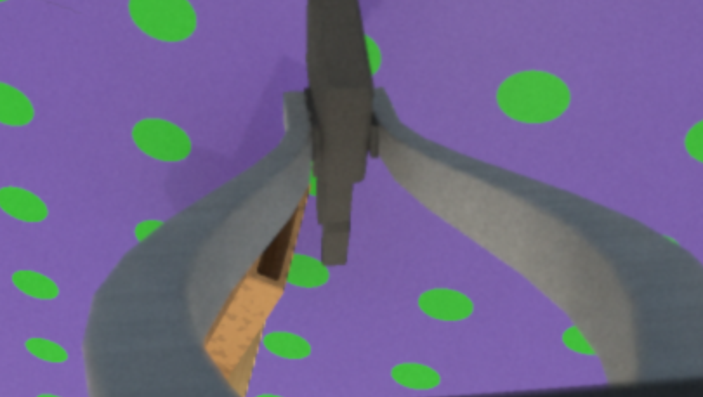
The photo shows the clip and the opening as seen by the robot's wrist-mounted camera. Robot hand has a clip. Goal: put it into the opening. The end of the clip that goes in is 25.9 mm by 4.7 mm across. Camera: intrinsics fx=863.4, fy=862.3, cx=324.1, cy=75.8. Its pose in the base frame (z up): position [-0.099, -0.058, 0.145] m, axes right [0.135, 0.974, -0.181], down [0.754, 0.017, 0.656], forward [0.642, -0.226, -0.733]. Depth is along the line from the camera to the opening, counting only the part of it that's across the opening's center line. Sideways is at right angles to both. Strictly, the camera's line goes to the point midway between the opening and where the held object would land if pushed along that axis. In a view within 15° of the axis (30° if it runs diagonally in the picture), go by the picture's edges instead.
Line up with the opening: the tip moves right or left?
left

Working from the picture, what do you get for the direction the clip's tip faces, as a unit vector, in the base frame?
[0.98, -0.18, -0.07]

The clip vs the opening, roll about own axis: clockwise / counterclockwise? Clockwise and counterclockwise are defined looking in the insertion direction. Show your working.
Across its tip, its midline runs from (316, 214) to (340, 213)
Matched to the opening, that would run from (316, 212) to (340, 216)
So it's rolled about 16° counterclockwise
=> counterclockwise

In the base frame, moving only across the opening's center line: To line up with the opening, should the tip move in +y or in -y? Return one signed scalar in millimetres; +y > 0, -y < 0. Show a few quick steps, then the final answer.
Move right ≈ -6.9 mm, along [0.47, 0.85, 0.24]
Move away from the camera ≈ 6.3 mm, along [0.11, 0.21, -0.97]
y: -6.9 × 0.85 + 6.3 × 0.21 = -4.5 mm
=> -4.5

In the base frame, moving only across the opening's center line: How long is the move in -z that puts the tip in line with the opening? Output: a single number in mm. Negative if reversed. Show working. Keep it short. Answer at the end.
Move right ≈ -6.9 mm, along [0.47, 0.85, 0.24]
Move away from the camera ≈ 6.3 mm, along [0.11, 0.21, -0.97]
z: -6.9 × 0.24 + 6.3 × -0.97 = -7.8 mm
=> 7.8

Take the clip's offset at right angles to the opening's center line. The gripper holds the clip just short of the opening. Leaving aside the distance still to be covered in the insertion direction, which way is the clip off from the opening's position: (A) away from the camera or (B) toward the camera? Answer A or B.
B

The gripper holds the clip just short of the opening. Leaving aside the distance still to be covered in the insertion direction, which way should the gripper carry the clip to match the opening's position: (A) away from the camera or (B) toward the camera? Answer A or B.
A

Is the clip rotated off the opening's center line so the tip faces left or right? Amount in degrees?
17 degrees right

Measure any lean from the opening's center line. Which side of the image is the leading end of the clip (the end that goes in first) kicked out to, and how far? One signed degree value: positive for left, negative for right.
-17°

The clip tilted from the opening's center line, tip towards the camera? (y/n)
no

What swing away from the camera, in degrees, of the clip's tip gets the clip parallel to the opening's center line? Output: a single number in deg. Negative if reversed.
-8
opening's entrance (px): (281, 227)
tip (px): (328, 214)
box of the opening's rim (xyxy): [255, 178, 304, 282]
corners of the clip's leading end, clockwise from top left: (311, 167), (334, 166), (346, 264), (321, 266)
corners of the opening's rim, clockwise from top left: (283, 178), (304, 186), (278, 282), (255, 273)
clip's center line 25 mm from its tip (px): (333, 131)

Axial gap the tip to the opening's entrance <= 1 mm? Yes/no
no
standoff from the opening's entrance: 19.7 mm
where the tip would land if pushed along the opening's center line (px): (295, 264)
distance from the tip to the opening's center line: 9.3 mm
